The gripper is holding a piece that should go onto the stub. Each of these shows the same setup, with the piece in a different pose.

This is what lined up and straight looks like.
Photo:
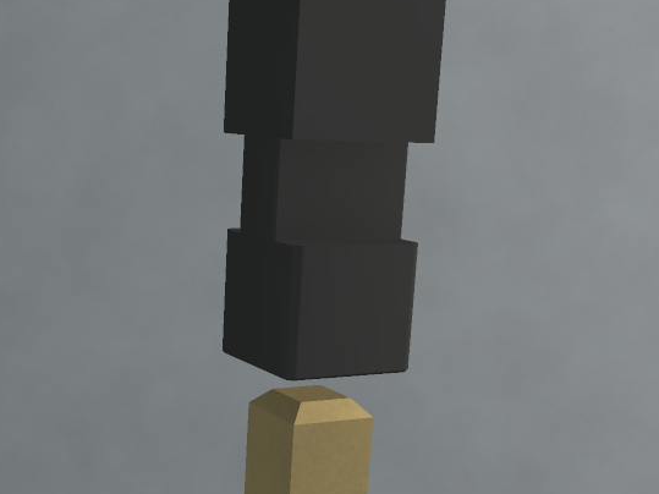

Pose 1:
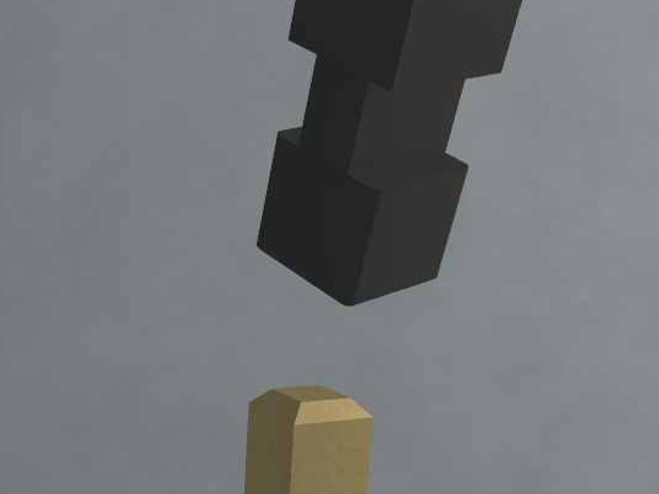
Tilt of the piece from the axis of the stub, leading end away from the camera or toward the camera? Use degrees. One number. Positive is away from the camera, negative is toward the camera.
19.6
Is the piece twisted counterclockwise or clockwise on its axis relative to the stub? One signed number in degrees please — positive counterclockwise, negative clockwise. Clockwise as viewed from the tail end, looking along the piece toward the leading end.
15.2
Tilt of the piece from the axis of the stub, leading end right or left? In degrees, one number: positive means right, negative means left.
-8.3
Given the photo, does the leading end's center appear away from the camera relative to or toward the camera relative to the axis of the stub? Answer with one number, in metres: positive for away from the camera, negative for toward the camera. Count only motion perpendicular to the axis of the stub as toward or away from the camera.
0.0080
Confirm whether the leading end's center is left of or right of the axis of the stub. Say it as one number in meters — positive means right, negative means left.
0.0032
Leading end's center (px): (346, 262)
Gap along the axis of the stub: 0.0146 m

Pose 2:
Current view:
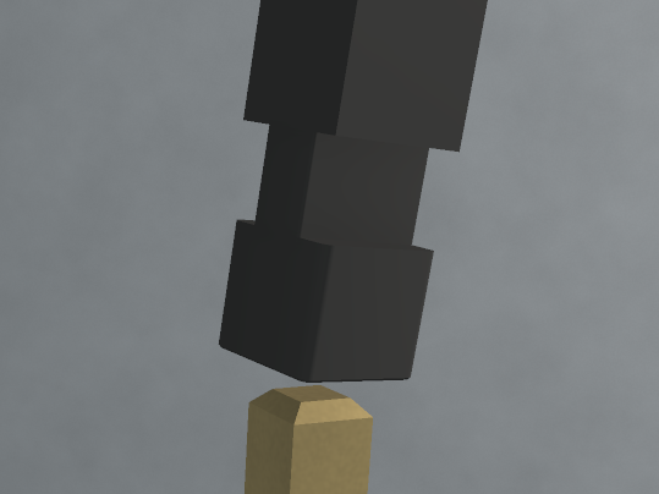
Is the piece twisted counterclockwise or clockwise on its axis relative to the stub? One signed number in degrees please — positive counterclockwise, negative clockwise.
8.7
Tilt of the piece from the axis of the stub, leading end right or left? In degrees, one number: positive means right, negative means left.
-5.7
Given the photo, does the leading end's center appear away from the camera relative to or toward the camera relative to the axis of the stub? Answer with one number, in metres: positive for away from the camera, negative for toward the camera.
-0.0032
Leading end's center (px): (313, 362)
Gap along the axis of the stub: 0.0044 m

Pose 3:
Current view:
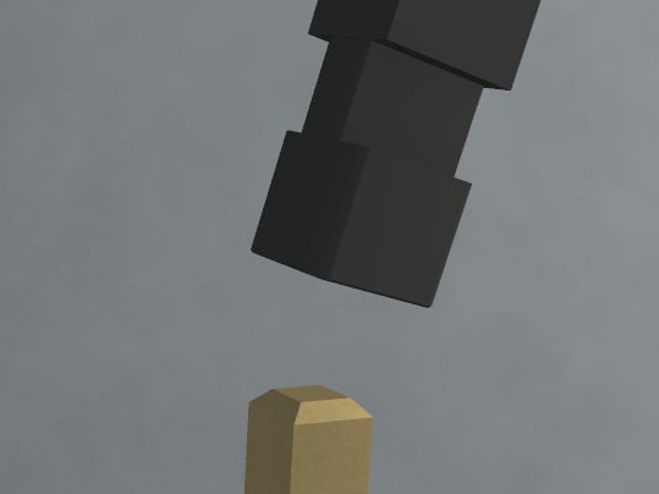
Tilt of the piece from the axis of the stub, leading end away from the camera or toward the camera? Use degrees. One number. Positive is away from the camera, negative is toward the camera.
-5.2
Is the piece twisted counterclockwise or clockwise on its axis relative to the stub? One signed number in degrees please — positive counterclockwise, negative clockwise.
1.5
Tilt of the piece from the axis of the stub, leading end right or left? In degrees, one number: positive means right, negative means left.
-13.9
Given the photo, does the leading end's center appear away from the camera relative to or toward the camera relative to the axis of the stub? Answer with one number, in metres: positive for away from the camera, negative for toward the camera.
0.0016
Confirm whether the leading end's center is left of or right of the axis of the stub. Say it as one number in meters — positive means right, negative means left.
0.0024
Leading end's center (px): (338, 279)
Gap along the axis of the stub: 0.0133 m

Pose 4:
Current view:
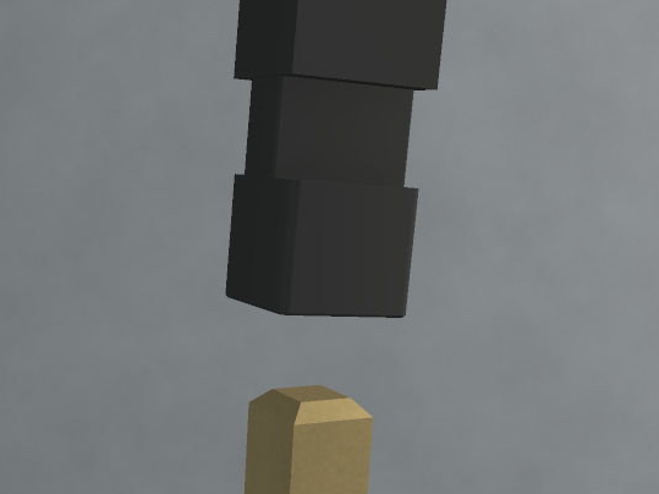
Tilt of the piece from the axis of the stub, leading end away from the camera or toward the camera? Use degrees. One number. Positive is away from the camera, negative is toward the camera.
-3.1
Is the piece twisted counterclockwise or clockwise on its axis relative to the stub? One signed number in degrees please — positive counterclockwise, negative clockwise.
-4.5
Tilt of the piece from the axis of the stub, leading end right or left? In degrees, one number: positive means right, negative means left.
-1.6
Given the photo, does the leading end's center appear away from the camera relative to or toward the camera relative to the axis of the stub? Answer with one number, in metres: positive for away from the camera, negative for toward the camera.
0.0027
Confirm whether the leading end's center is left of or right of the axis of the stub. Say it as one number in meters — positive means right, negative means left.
-0.0004
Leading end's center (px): (312, 306)
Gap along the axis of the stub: 0.0098 m

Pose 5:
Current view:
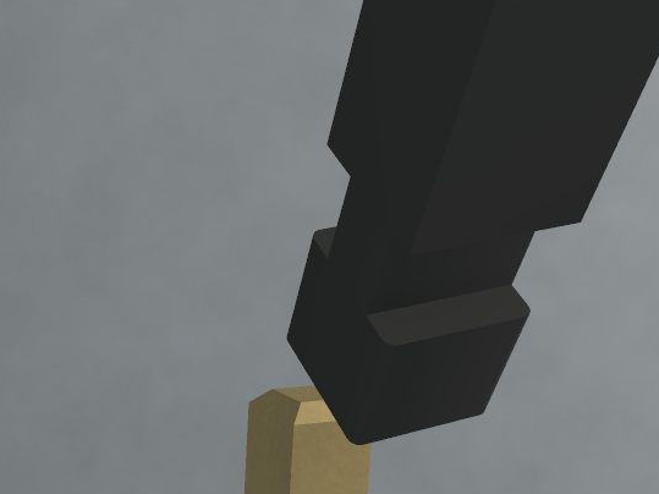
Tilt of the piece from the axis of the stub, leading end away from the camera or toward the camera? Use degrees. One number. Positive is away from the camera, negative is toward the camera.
33.1
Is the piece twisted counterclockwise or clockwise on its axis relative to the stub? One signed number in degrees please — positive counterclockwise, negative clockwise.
-0.5
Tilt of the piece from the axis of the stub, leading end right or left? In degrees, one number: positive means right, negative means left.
-9.8
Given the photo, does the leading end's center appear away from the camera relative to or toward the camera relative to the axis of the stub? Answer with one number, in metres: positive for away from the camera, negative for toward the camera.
-0.0121
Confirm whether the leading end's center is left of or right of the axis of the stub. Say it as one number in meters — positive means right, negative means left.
0.0079
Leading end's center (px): (384, 374)
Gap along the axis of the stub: 0.0055 m

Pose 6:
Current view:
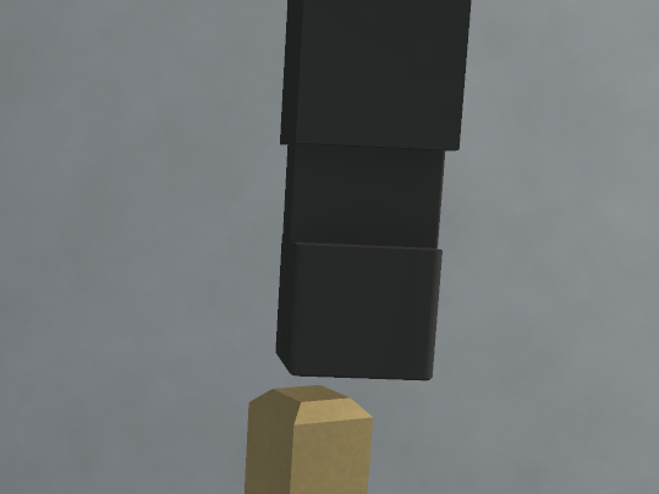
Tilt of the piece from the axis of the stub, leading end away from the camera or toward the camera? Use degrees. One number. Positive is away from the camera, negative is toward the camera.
-3.1
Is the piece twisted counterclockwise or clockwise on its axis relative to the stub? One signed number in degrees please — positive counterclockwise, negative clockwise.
-23.6
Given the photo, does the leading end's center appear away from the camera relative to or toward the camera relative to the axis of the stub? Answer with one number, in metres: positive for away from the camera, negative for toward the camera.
0.0029
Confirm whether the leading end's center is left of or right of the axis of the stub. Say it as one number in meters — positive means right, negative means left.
0.0044
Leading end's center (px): (350, 366)
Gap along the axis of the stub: 0.0029 m

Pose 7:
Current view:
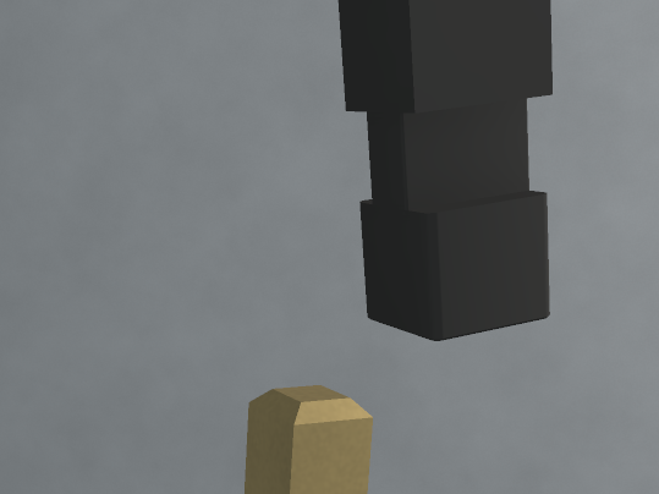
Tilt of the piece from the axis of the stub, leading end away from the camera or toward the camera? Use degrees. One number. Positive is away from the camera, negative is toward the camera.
3.8
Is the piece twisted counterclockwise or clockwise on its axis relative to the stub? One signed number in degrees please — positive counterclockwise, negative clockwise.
-4.4
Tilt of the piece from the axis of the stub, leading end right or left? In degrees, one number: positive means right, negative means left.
7.6
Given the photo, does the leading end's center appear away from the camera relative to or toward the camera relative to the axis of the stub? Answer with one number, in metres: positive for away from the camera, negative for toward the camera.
0.0096
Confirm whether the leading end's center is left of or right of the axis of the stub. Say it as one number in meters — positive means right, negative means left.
0.0165
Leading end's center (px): (456, 317)
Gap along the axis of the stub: 0.0084 m
